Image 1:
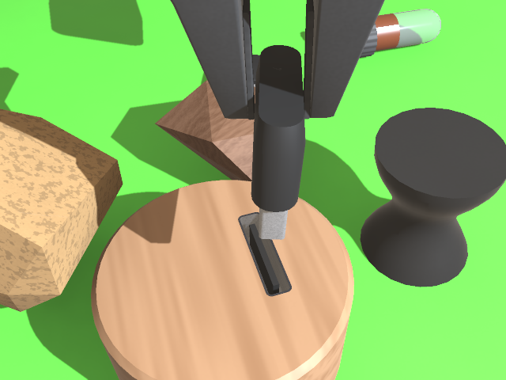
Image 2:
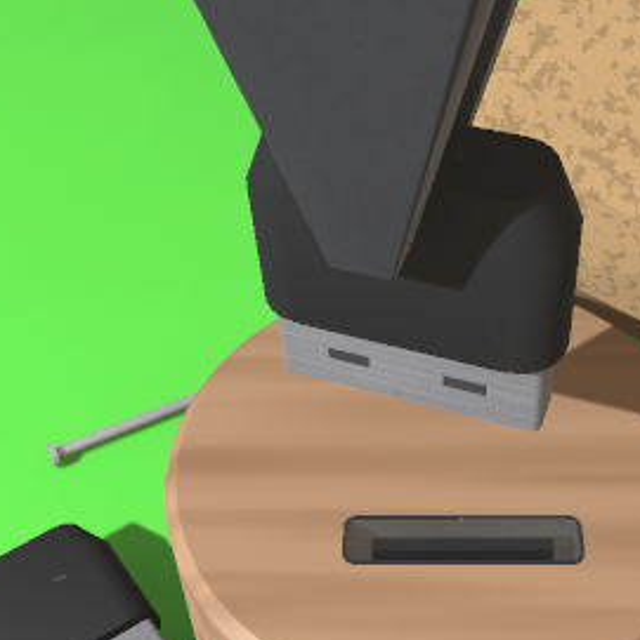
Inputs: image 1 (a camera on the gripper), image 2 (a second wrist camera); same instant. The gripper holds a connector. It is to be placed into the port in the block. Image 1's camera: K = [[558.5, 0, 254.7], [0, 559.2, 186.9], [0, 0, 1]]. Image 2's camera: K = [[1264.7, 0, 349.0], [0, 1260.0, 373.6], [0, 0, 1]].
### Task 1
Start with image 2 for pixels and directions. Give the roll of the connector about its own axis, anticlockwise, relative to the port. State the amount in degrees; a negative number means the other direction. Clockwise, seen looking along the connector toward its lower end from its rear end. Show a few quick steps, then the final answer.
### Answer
Across its lower end, its midline runs from (293, 351) to (546, 413)
Matched to the port, that would run from (284, 383) to (550, 379)
So it's rolled about 19° clockwise
Answer: -19
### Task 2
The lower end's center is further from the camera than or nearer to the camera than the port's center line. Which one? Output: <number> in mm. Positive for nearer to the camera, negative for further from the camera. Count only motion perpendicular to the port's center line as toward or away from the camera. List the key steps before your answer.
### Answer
Image 2: lower end at (416, 381), port at (462, 539)
Image 1: lower end at (271, 193), port at (263, 251)
Let g be the gap along the axis, d the offset away from image 2's camera, and s the offset to the right in image 2
s ≈ -5.8 mm
In image 2 it looks 17.2 mm out along the axis: 0.57 g + 0.82 d + 0.03 s = 17.2
In image 1 it looks 14.5 mm out along the axis: 0.6 g - 0.21 d + 0.77 s = 14.5
Solving: g = 31.4 mm, d = -0.6 mm
Answer: 0.6
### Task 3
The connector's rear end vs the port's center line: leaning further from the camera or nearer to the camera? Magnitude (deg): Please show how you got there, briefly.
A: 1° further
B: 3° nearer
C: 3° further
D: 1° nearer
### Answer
If it were straight, the connector would be seen about 42° from end-on
It's seen about 39° from end-on
Its rear end leans 42 - 39 = 3° nearer to the camera, so its lower end points further from the camera
Answer: B
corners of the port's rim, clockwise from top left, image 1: (239, 217), (258, 212), (290, 289), (269, 295)
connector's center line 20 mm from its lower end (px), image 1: (276, 132)
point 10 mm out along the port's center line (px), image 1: (263, 230)
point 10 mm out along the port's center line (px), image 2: (464, 493)
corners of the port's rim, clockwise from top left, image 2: (348, 519), (576, 519), (581, 560), (346, 560)
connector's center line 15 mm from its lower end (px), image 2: (413, 289)
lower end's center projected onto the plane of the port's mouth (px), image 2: (417, 543)
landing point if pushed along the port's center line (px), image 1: (271, 266)
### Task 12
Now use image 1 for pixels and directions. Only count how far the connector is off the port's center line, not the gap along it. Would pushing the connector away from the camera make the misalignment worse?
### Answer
No
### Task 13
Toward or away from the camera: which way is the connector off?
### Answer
Toward the camera
